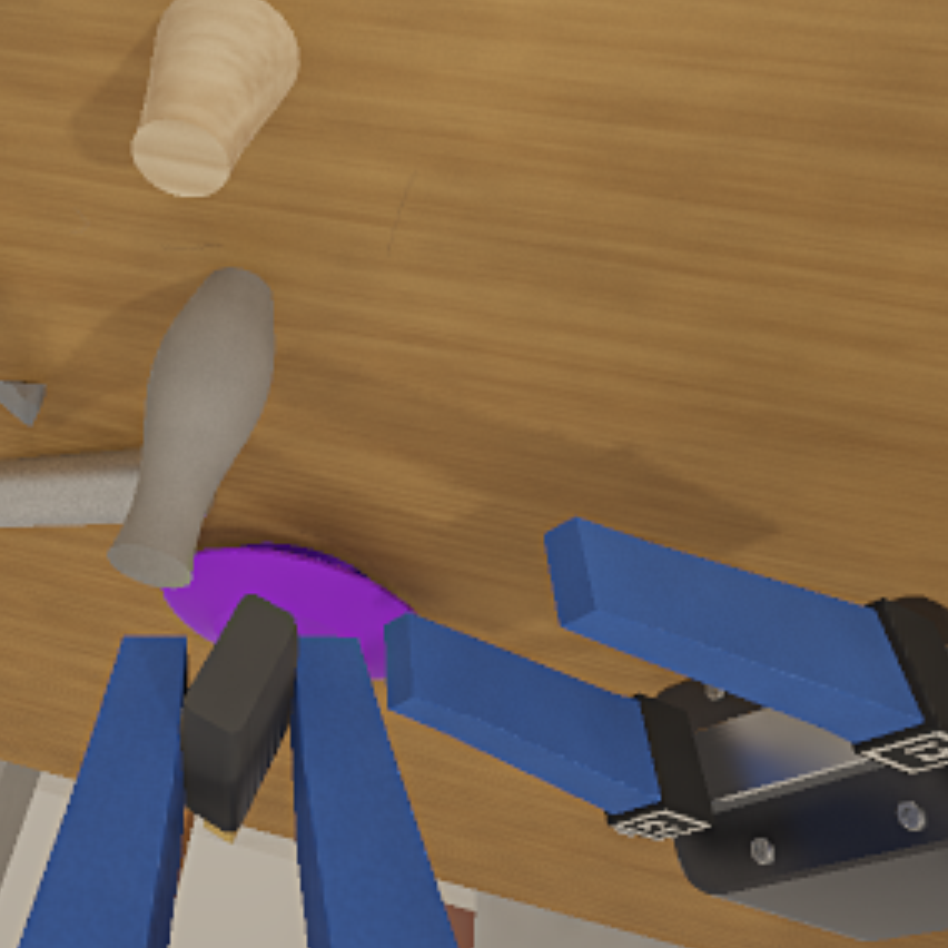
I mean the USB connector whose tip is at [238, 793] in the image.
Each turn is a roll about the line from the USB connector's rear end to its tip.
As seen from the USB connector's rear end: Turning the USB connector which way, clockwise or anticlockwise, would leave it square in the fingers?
anticlockwise
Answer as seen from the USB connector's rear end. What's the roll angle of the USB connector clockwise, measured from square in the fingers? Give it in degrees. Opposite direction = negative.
28
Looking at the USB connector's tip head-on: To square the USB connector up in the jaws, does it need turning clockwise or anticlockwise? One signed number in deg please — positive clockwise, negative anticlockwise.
28
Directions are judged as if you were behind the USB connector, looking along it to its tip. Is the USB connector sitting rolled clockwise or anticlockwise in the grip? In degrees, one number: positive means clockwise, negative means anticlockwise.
28
